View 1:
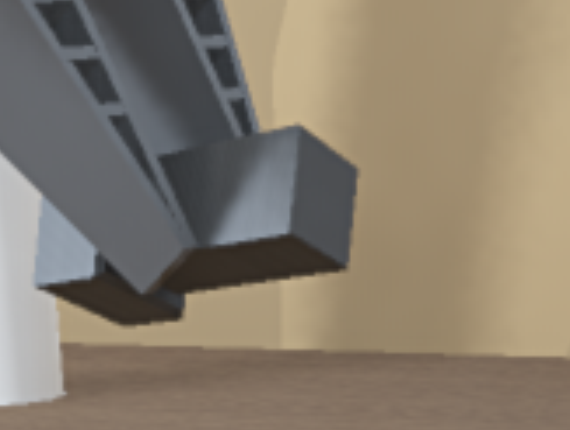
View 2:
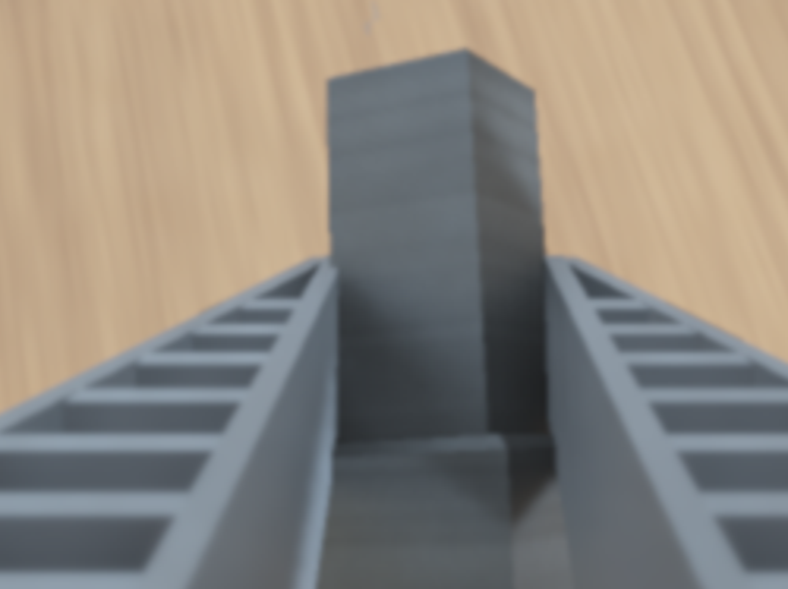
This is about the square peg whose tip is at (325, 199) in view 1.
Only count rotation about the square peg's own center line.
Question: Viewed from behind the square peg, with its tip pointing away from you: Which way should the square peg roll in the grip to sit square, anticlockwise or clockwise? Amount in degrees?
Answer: Clockwise, 28°

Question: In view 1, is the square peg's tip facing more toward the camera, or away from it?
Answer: Toward

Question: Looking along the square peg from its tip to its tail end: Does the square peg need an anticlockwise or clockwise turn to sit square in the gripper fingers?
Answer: Anticlockwise
